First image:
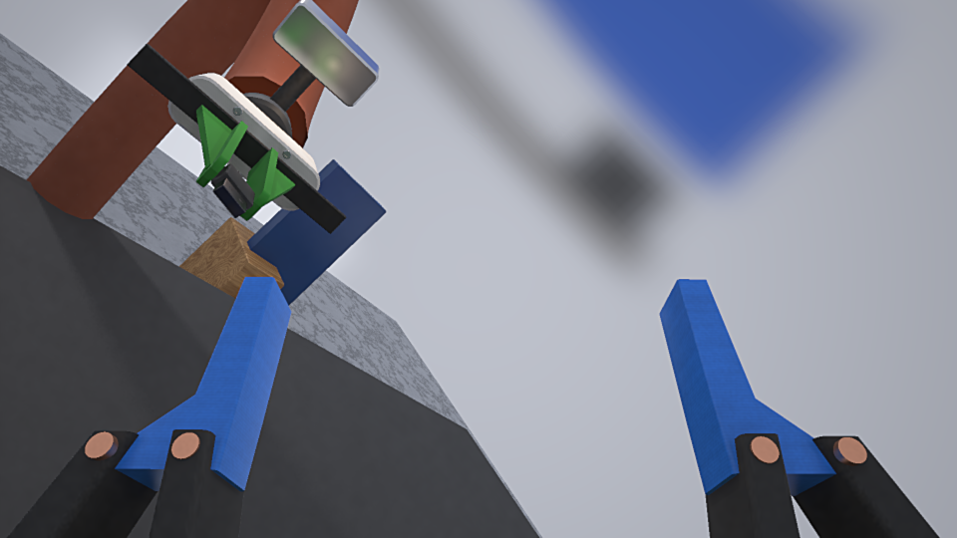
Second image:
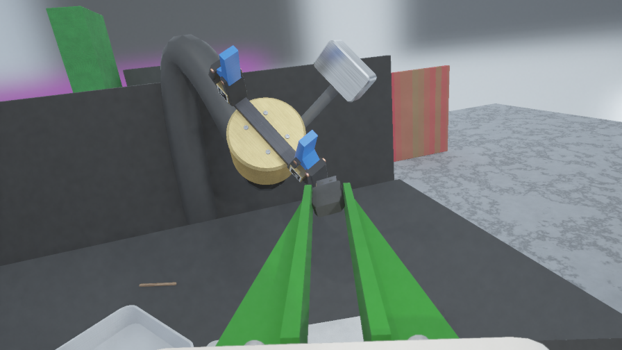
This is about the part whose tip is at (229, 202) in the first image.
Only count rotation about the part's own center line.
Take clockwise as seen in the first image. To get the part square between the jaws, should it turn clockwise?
No

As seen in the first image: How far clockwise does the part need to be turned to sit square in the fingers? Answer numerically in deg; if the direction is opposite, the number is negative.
-14

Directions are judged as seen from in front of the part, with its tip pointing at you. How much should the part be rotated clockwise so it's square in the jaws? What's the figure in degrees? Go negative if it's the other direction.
-14
